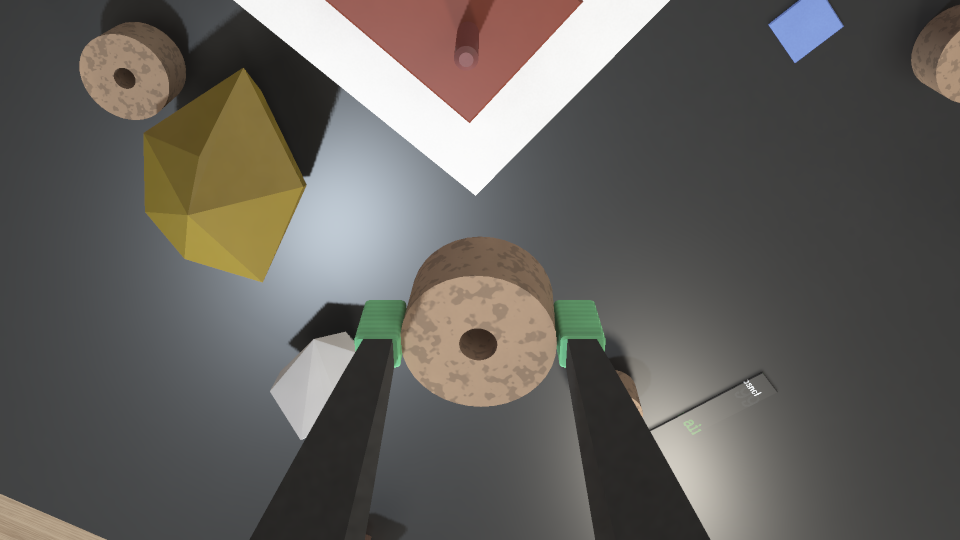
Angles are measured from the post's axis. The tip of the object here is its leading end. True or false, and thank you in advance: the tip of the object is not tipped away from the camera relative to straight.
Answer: False

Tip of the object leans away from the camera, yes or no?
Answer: Yes

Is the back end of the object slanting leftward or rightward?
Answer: It slants leftward.

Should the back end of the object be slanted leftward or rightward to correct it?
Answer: It should be slanted rightward.

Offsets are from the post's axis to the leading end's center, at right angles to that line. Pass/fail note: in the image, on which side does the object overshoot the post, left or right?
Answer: Right

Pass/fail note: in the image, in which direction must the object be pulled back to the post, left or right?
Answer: Left

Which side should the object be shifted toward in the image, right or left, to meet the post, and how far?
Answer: Left, 6 mm

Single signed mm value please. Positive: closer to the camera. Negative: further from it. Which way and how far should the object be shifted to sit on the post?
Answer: 37

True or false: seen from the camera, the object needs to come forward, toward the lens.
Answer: True

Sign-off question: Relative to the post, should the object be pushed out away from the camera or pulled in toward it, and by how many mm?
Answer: In toward the camera, 37 mm
